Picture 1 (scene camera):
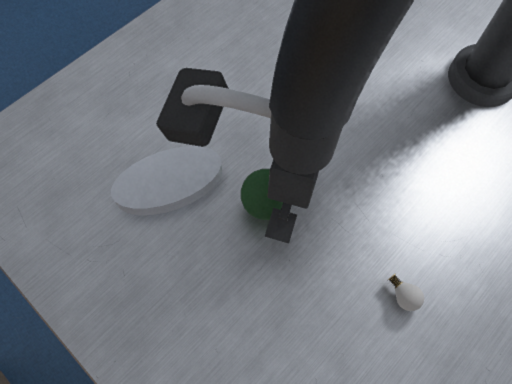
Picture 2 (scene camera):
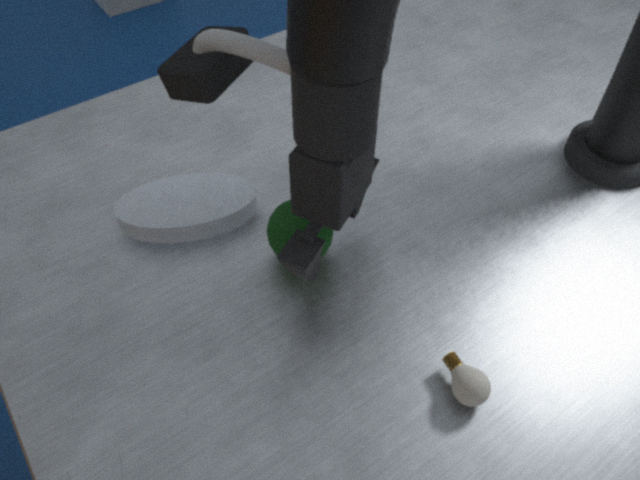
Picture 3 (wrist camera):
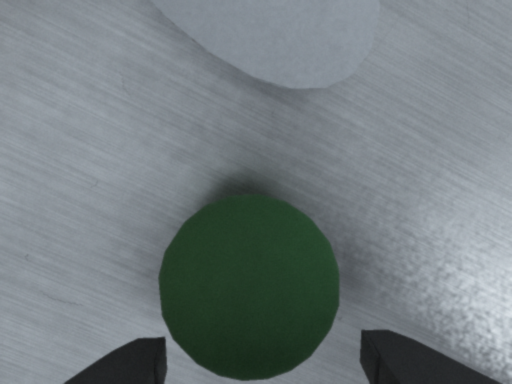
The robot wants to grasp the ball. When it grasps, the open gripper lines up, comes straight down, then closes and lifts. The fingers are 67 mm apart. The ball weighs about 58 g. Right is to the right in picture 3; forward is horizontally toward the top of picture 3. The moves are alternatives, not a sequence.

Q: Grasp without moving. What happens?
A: It slips out as the fingers close.

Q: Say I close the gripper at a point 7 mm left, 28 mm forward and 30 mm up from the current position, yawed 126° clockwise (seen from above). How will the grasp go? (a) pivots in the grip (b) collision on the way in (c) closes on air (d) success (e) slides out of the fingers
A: e

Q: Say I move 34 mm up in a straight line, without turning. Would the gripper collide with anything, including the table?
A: No

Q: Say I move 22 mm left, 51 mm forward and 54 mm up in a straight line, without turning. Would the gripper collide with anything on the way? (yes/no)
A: no

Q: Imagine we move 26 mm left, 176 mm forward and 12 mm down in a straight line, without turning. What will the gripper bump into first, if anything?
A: The oval plastic block
